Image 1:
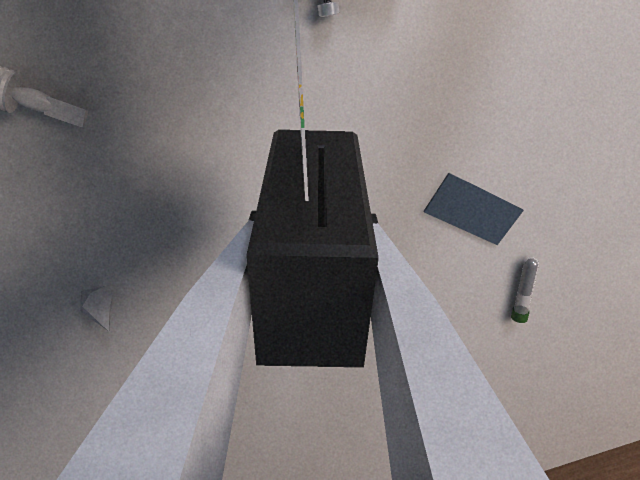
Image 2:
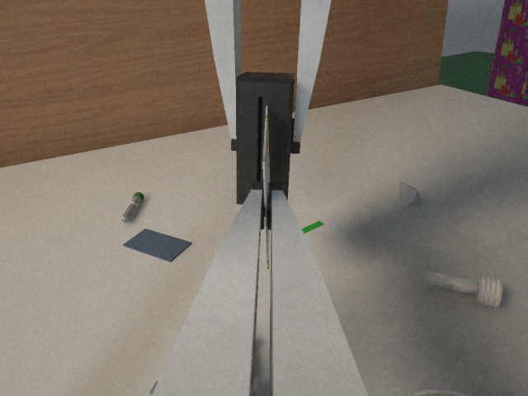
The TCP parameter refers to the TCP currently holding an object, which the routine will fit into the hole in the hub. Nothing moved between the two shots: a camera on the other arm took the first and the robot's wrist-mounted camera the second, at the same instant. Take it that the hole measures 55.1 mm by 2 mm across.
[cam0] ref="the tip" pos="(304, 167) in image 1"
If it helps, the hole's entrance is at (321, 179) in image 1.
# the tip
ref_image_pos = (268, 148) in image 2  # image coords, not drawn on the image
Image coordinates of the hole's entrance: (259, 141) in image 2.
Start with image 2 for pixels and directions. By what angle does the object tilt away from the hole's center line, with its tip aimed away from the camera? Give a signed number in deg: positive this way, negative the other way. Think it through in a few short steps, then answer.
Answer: Tip at (268, 148)
50 mm back along its center line: (267, 183)
If it were straight, that would be at (261, 173)
The difference has a component of 7.2 px farther from the camera
At about 1.84 px/mm, that's 7.2 / 1.84 = 3.9 mm
Its tail end leans asin(3.9 / 50) = 4° that way, so its tip points closer to the camera
=> -4
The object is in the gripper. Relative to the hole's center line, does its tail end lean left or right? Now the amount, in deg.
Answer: 5 degrees right
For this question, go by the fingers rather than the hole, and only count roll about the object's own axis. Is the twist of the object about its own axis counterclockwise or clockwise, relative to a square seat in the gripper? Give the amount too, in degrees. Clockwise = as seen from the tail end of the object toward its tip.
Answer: 3 degrees counterclockwise
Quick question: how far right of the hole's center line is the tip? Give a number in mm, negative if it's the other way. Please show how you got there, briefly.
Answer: Tip at (268, 148), hole at (259, 141)
Gap along the axis ≈ 2.9 mm
Pushed straight in, it lands at (268, 146)
Its miss has a component of 10.0 px right
Scale that way ≈ 1.56 px/mm
Offset = 10.0 / 1.56 = 6.4 mm
=> 6.4
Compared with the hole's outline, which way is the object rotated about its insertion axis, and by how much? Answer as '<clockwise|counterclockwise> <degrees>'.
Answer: counterclockwise 3
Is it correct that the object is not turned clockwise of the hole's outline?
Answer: Yes
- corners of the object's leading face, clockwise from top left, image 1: (301, 144), (303, 144), (308, 199), (305, 199)
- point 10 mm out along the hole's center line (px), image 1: (322, 152)
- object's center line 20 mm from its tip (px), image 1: (301, 107)
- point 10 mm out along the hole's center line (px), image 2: (258, 145)
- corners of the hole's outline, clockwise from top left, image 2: (259, 98), (262, 98), (260, 181), (257, 181)
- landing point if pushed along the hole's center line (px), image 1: (304, 175)
